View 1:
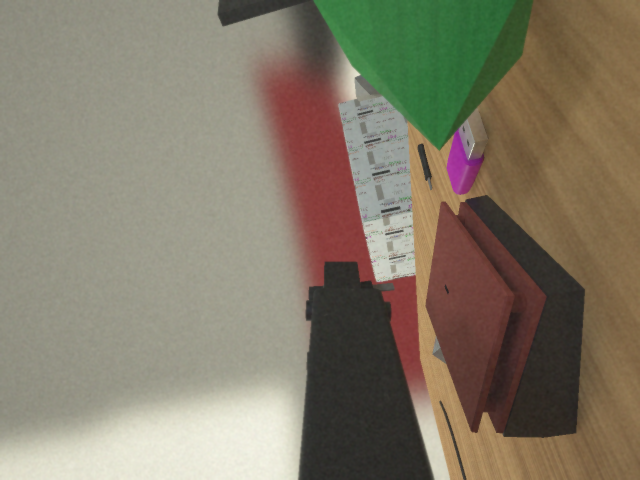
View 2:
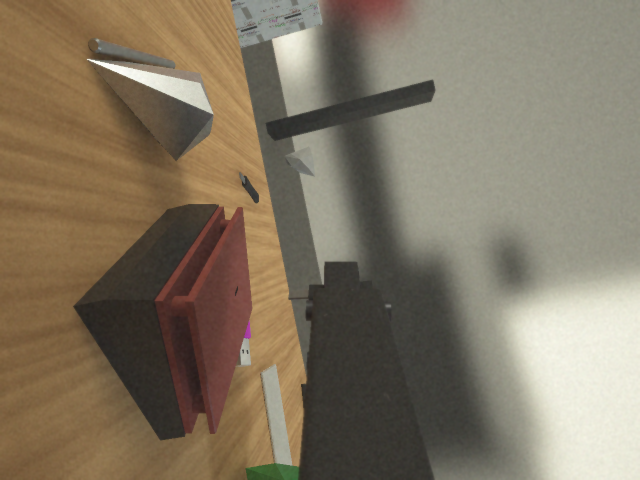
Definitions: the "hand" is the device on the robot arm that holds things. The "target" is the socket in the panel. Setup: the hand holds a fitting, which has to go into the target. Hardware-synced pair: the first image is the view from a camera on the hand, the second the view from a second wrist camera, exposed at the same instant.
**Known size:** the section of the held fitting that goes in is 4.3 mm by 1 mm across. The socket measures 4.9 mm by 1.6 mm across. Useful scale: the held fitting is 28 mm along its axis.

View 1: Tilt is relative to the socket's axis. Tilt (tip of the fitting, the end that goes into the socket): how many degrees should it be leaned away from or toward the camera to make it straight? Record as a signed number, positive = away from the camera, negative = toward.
2°
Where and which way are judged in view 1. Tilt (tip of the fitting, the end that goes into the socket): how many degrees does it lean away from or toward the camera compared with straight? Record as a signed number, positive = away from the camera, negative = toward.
-2°
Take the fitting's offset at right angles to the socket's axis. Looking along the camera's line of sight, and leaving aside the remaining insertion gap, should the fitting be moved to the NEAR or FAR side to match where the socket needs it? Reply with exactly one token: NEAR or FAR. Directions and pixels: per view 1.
FAR
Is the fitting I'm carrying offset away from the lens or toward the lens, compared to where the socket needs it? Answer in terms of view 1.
It's offset toward the lens.
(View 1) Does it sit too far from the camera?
No.
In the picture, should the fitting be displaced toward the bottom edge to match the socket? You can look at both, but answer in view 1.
Yes
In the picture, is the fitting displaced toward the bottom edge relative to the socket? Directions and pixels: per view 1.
No
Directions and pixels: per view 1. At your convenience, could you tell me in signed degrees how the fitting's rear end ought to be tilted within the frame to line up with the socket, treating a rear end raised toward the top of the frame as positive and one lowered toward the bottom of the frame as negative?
+6°
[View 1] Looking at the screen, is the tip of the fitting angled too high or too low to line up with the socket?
Too high
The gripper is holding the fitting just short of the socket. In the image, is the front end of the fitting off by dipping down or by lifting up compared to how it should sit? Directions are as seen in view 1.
up
